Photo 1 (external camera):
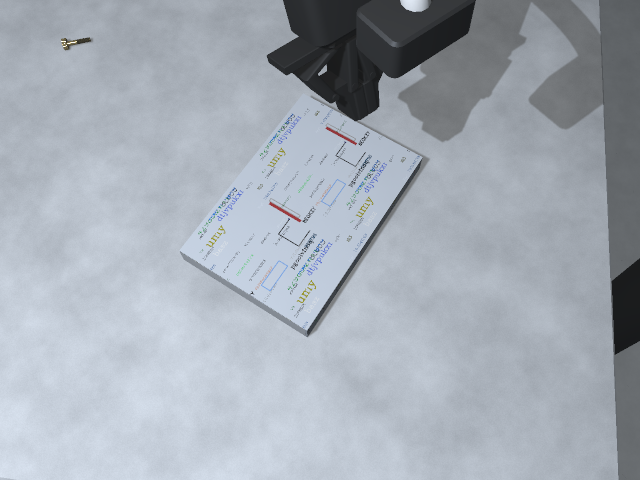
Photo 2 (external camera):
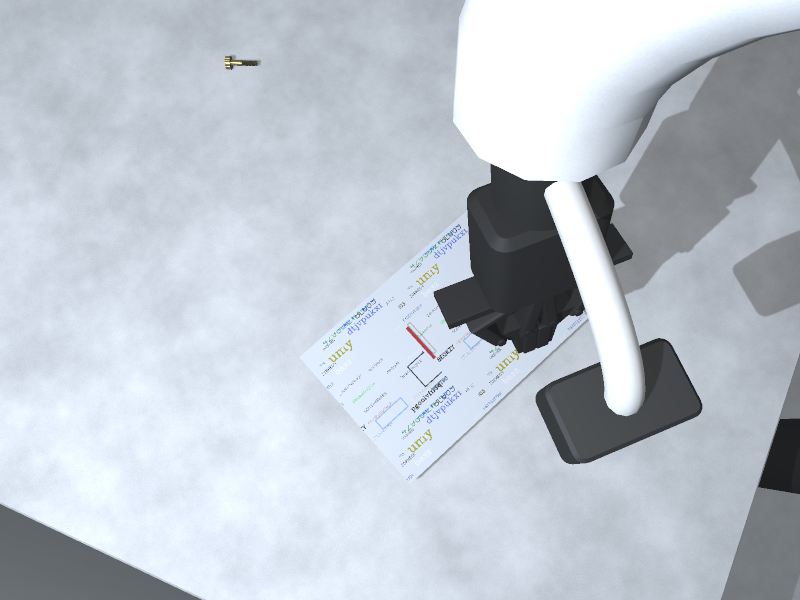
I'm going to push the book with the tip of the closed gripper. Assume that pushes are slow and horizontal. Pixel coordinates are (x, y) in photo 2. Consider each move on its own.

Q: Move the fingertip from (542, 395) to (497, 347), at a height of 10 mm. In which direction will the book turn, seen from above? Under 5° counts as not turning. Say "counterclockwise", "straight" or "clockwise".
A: counterclockwise

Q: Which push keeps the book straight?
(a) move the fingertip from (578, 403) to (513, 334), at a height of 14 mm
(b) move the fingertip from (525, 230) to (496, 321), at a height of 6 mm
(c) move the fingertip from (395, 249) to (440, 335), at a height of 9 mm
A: (c)

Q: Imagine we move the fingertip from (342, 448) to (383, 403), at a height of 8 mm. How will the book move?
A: It slides along with almost no turn.
